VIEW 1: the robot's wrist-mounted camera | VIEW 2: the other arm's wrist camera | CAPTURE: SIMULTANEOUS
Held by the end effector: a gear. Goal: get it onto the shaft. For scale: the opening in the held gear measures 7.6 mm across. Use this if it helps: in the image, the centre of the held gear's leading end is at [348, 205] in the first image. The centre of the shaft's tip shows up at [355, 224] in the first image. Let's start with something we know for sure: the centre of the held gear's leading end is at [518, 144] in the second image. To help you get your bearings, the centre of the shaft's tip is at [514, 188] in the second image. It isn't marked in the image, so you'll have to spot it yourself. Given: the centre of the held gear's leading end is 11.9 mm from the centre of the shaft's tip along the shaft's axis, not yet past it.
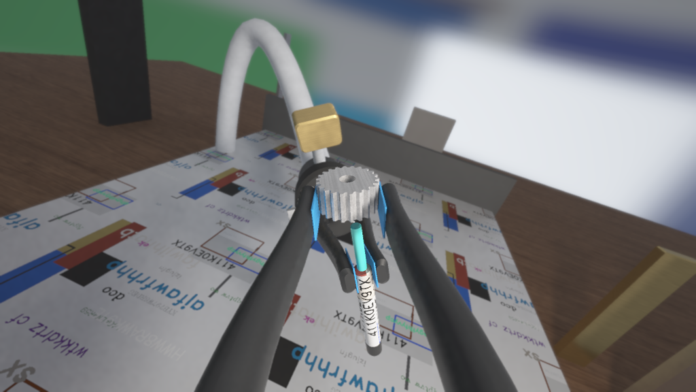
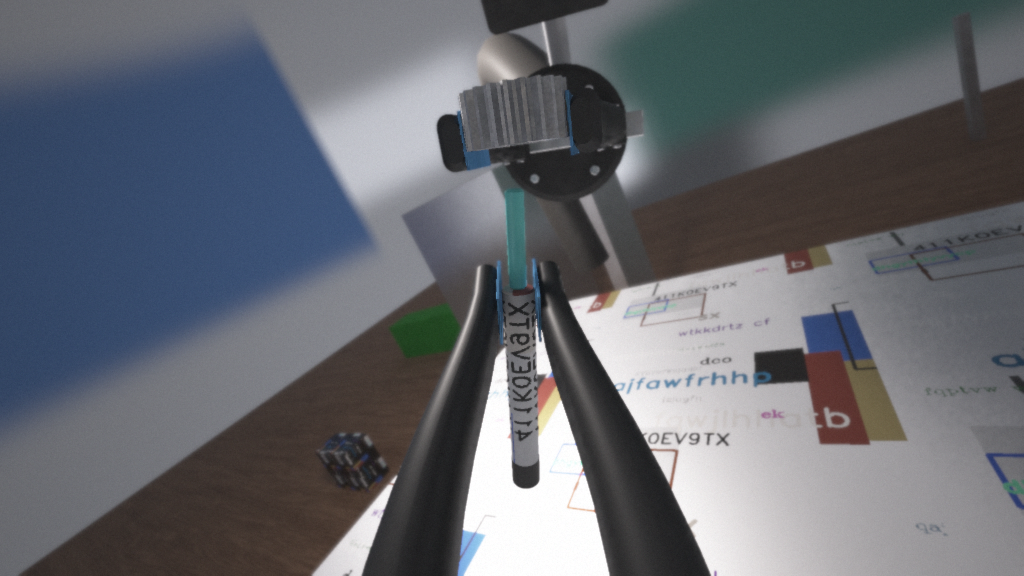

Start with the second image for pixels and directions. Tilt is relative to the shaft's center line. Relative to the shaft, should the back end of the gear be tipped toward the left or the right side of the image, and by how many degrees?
Toward the right side, 5.5 degrees
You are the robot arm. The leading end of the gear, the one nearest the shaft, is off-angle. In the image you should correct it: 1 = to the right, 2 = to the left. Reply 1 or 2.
2
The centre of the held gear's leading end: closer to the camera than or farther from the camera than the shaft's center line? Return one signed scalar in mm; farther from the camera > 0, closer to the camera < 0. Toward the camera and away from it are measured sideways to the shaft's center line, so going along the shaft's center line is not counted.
0
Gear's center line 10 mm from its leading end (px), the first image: [347, 186]
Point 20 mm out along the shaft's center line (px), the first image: [350, 189]
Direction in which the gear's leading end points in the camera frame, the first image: [0.04, 0.87, 0.49]
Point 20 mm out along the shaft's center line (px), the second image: [510, 112]
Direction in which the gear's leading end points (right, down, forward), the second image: [0.14, 0.94, 0.31]
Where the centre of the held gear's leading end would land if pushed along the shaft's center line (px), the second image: [520, 188]
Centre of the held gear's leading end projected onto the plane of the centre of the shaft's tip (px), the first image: [351, 225]
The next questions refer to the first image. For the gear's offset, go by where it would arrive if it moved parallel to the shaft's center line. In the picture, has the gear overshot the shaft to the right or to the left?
It has overshot to the left.
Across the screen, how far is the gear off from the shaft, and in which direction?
2 mm to the left
